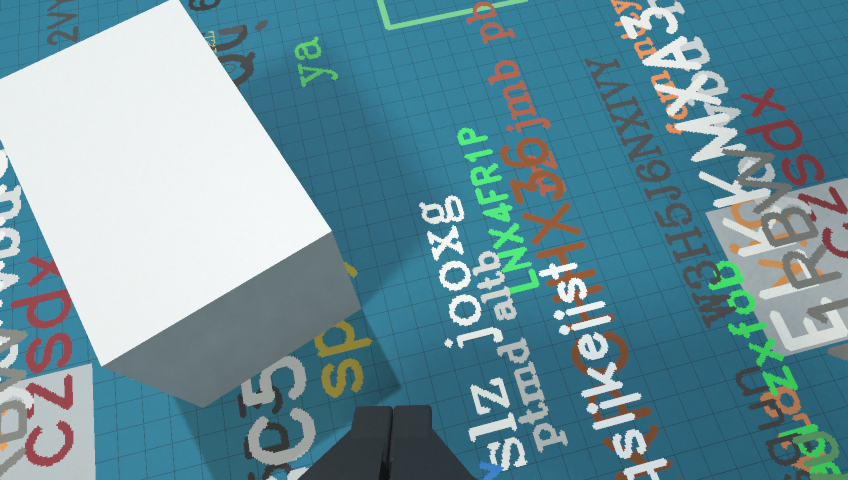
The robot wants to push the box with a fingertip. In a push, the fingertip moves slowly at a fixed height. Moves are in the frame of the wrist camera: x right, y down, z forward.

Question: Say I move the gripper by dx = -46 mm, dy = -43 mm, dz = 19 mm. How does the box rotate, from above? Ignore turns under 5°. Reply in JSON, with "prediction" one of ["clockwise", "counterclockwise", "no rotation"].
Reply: {"prediction": "no rotation"}

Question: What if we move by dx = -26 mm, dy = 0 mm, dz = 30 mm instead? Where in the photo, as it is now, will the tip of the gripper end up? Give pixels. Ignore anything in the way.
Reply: (311, 389)

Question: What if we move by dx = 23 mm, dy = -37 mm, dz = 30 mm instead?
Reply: (474, 267)
